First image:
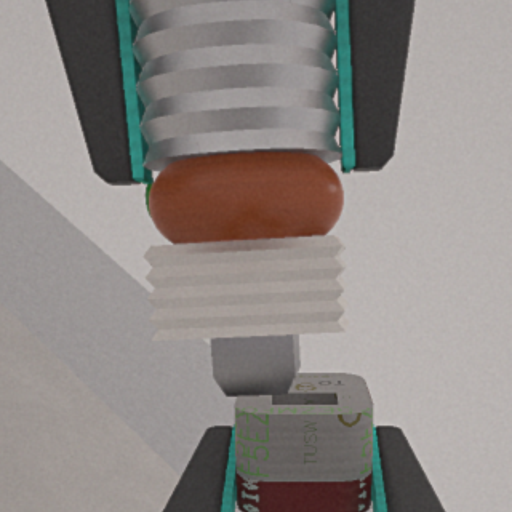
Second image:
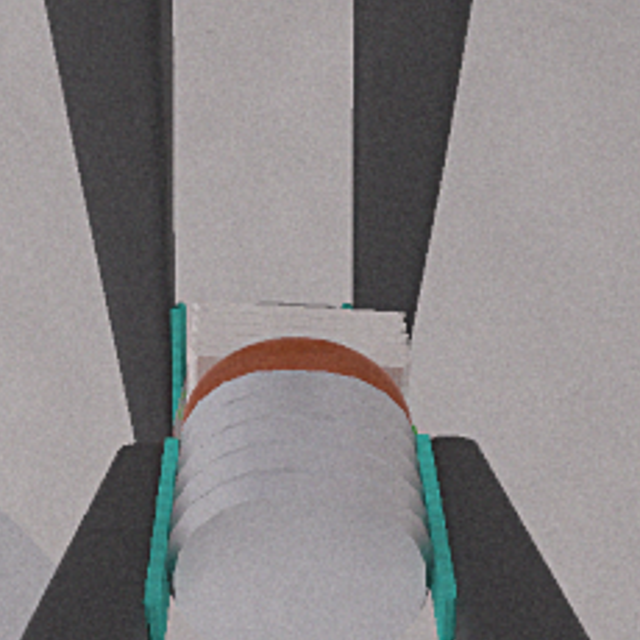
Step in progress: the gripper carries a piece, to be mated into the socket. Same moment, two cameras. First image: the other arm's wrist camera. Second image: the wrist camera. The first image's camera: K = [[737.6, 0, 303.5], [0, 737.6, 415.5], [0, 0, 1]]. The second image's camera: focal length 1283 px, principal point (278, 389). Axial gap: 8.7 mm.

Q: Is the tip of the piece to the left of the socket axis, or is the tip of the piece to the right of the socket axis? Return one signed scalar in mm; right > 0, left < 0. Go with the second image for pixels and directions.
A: +3.4
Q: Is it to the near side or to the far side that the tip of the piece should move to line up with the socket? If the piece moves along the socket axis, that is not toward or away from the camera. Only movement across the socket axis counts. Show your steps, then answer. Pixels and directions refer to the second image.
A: The second image: tip at (294, 322), socket at (256, 456)
The first image: tip at (259, 391), socket at (304, 398)
Let g be the gap along the axis, d the offset away from the second image's camera, and s the offset to the right in the second image
s ≈ 3.4 mm
In the second image it looks -20.7 mm out along the axis: 0.52 g + 0.85 d - 0.01 s = -20.7
In the first image it looks 1.1 mm out along the axis: 0.97 g + 0.25 d + 0.03 s = 1.1
Solving: g = 8.7 mm, d = -29.6 mm
Answer: Far side
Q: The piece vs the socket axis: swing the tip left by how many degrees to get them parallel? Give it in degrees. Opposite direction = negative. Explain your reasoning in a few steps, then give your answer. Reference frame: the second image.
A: Tip at (294, 322)
50 mm back along its center line: (299, 529)
If it were straight, that would be at (275, 505)
The difference has a component of 27.0 px right
At about 8.57 px/mm, that's 27.0 / 8.57 = 3.2 mm
Its back end leans asin(3.2 / 50) = 4° that way, so its tip points left
Answer: -4
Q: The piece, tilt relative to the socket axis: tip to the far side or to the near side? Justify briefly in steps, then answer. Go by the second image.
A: Tip at (294, 322)
50 mm back along its center line: (299, 529)
If it were straight, that would be at (275, 505)
The difference has a component of 21.8 px to the far side
At about 7.15 px/mm, that's 21.8 / 7.15 = 3.0 mm
Its back end leans asin(3.0 / 50) = 3° that way, so its tip points to the near side
Answer: Near side
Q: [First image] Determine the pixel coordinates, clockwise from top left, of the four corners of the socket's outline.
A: (271, 392), (336, 392), (338, 404), (269, 404)
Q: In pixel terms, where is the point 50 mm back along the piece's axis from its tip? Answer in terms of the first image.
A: (237, 62)
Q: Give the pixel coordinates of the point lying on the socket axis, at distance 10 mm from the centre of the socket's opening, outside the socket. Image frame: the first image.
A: (304, 350)
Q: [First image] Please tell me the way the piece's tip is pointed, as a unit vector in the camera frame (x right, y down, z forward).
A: [0.05, 0.98, 0.21]
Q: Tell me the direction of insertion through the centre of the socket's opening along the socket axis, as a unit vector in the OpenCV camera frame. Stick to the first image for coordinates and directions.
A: [0.00, 0.96, 0.28]
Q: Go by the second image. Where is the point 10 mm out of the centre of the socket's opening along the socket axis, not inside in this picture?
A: (251, 488)
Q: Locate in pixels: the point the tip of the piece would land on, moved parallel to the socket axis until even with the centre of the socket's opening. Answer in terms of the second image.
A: (297, 299)
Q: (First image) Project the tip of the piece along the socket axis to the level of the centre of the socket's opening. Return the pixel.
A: (260, 442)
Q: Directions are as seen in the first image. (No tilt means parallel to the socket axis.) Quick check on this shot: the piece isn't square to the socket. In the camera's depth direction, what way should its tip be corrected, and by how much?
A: Away from the camera, 4°
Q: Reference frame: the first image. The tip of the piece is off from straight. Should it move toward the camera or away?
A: away
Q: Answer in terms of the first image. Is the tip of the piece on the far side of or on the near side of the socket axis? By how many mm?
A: Near side, 28.5 mm
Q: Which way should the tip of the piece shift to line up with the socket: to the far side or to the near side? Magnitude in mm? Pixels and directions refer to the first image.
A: Far side, 28.5 mm
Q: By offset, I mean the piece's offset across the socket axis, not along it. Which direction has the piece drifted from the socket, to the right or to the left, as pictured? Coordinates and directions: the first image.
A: It has drifted to the left.
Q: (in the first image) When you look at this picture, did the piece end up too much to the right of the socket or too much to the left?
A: left
